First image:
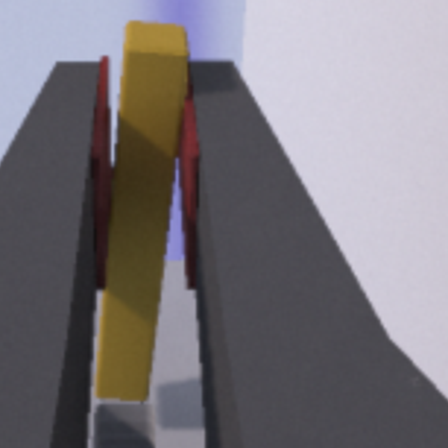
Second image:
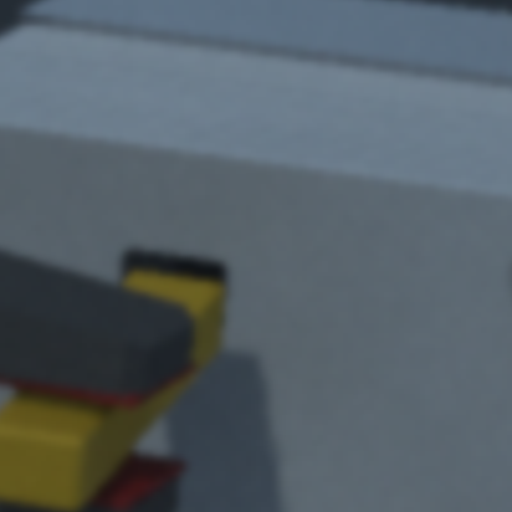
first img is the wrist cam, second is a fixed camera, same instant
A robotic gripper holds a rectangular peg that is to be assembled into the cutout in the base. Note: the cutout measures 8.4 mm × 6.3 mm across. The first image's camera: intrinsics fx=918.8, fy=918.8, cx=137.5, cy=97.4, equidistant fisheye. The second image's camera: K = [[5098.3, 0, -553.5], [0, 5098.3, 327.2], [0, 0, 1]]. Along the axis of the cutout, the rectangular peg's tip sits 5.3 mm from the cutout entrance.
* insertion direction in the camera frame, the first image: [0.01, 0.92, 0.38]
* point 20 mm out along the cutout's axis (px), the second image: (95, 350)
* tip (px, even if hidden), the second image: (176, 310)
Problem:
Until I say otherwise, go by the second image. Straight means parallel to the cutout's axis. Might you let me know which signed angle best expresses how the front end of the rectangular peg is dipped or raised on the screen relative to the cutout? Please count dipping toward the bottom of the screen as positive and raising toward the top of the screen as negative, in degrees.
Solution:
-5.6°
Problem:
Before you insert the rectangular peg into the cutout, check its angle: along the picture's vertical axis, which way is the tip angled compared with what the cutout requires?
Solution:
Up
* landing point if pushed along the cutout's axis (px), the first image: (122, 417)
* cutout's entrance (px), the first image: (124, 429)
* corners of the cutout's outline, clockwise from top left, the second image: (122, 246), (230, 262), (222, 344), (114, 327)
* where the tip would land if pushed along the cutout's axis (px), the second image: (196, 296)
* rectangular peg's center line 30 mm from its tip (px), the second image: (57, 438)
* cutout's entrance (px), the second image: (172, 295)
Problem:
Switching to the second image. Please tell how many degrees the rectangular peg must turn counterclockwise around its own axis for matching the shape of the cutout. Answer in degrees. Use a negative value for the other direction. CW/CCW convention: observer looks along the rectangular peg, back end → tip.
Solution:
0.0
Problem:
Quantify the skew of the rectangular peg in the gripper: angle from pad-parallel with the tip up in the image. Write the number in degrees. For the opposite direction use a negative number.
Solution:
5.5
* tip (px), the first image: (121, 379)
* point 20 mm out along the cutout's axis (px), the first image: (120, 269)
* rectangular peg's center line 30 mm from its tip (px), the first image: (149, 107)
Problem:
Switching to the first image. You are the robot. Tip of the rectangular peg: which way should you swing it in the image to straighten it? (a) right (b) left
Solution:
a
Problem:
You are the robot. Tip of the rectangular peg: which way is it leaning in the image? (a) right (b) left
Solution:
b
